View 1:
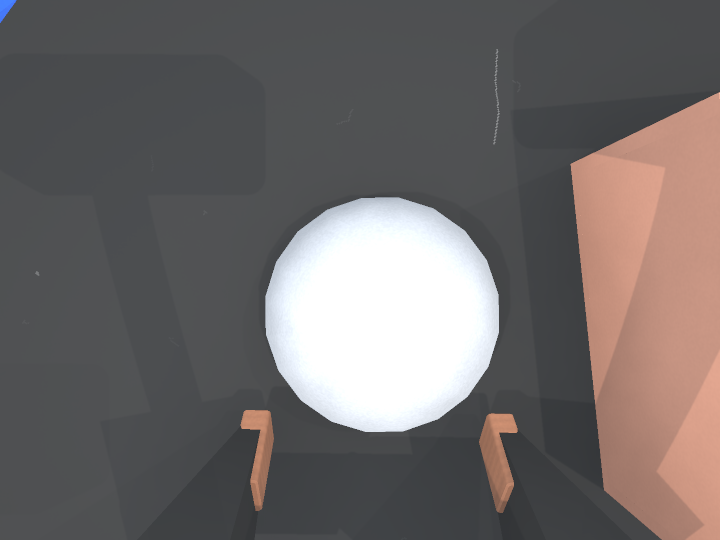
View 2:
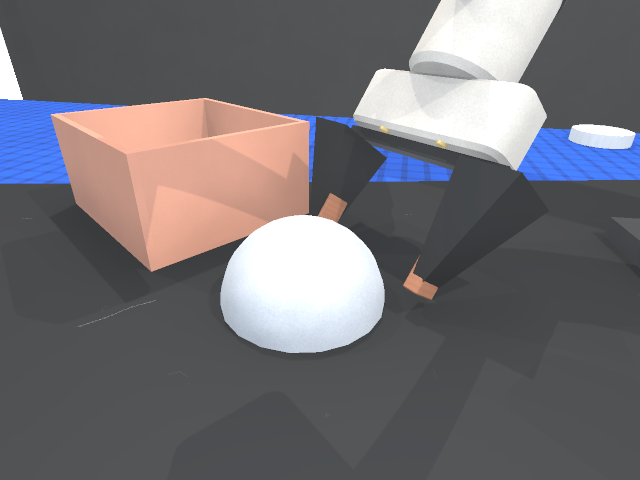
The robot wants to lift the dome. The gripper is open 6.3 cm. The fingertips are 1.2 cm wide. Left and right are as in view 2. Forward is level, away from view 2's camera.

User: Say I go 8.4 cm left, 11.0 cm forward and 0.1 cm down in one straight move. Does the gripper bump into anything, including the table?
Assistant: Yes
